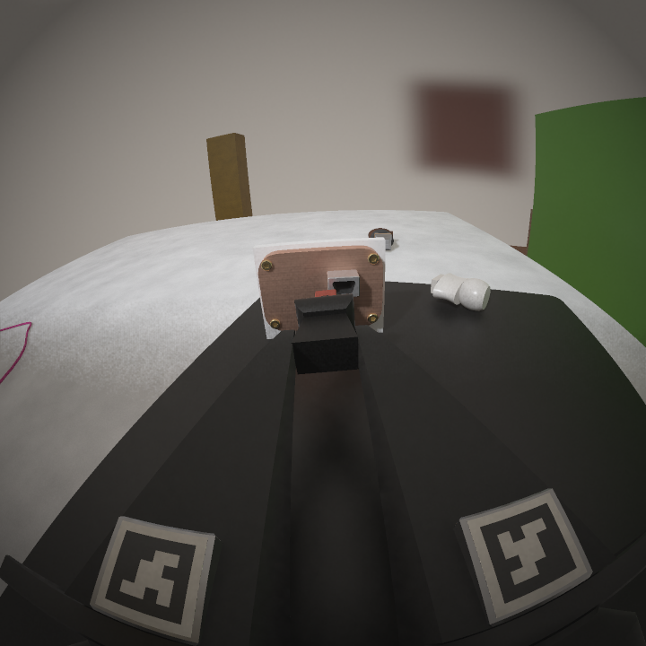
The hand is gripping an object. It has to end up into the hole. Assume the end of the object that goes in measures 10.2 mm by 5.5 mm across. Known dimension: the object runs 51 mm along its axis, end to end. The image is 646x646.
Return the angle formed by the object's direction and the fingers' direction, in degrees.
2
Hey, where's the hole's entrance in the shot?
[344, 287]
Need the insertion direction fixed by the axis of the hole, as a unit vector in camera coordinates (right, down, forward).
[-0.01, -0.47, 0.88]
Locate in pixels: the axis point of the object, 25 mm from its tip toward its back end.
[326, 319]
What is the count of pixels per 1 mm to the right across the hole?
2.0
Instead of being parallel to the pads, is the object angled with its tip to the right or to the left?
Right
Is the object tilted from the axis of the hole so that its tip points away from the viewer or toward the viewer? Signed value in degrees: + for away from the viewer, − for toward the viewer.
0
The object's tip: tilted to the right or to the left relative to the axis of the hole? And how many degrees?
1° right
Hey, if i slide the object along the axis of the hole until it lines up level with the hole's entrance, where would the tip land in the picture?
[326, 292]
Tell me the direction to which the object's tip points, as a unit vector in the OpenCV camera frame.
[0.01, -0.48, 0.88]
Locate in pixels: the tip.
[326, 295]
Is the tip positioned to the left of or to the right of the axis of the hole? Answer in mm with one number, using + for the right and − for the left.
-9.2
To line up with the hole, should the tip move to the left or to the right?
Right
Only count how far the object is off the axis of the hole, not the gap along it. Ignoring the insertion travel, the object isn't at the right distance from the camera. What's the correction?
Bring it closer to the camera.
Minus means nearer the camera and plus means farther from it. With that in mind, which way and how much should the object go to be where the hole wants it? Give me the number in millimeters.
-1.3 mm
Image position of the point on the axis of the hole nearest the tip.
[344, 290]
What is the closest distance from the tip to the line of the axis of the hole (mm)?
9.3
